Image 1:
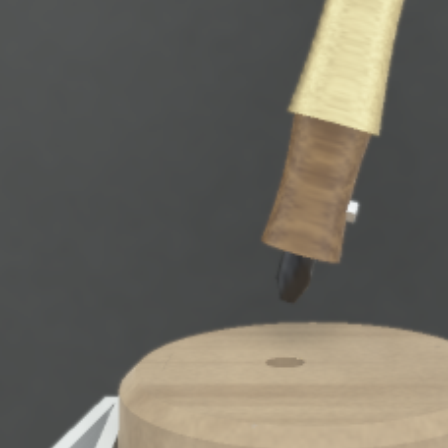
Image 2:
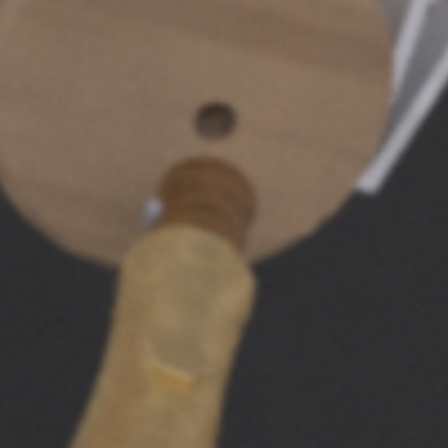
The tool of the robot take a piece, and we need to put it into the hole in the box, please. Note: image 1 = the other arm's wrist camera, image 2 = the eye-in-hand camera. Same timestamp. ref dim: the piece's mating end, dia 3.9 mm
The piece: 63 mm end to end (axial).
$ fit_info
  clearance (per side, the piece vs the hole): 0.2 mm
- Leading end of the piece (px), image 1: [287, 301]
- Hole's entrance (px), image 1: [285, 362]
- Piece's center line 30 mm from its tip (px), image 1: [352, 45]
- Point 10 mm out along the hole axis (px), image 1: [285, 268]
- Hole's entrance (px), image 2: [215, 121]
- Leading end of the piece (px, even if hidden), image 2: [214, 173]
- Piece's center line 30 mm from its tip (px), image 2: [170, 350]
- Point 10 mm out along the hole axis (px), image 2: [232, 169]
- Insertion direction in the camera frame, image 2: [-0.11, -0.35, 0.93]
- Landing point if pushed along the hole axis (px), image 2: [204, 145]
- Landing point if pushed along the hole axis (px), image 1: [287, 355]
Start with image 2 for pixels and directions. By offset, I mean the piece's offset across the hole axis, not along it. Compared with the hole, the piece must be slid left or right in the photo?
Right
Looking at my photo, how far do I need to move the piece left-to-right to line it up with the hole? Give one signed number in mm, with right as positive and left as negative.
+1.8 mm
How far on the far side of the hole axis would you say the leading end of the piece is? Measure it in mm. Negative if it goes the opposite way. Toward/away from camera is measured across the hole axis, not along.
2.1
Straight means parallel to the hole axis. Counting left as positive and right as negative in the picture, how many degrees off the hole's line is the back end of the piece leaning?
14°
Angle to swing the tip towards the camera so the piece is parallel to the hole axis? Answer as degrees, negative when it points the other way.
6
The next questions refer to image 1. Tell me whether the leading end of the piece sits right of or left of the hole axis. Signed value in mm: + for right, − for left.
0.2
